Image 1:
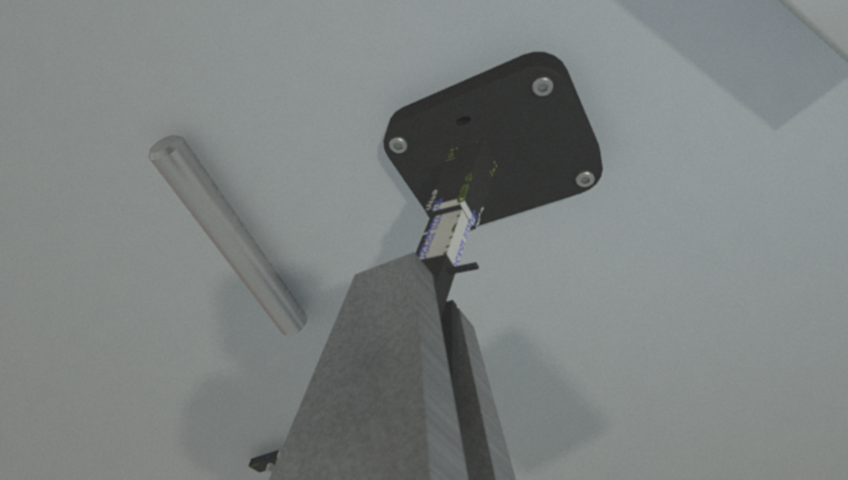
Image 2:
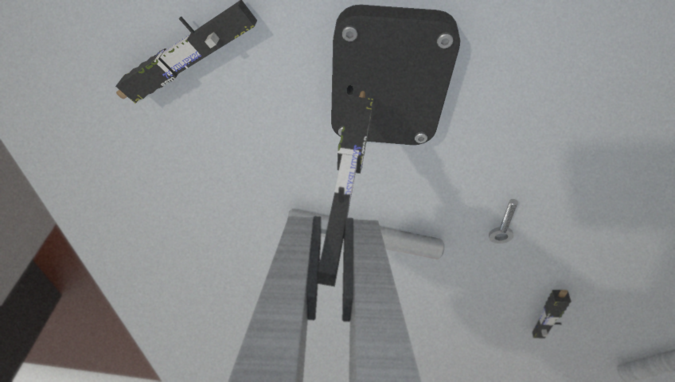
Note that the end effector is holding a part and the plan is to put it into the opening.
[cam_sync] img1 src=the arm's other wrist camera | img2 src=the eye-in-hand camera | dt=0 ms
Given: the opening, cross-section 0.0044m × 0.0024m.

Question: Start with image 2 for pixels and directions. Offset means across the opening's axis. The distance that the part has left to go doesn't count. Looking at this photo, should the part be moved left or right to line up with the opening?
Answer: It should be moved left.

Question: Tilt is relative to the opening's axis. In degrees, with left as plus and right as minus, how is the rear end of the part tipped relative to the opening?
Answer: +4°

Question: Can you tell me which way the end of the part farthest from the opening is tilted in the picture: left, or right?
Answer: Left

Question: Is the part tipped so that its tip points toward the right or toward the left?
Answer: Its tip points toward the right.

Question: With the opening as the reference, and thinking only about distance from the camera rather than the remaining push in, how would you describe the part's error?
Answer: Closer to the camera than the target

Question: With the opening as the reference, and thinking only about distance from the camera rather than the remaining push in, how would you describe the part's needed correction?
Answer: Further from the camera

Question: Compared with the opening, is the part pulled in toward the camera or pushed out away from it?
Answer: Pulled in

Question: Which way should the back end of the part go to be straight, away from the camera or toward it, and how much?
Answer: Toward the camera, 6 degrees.
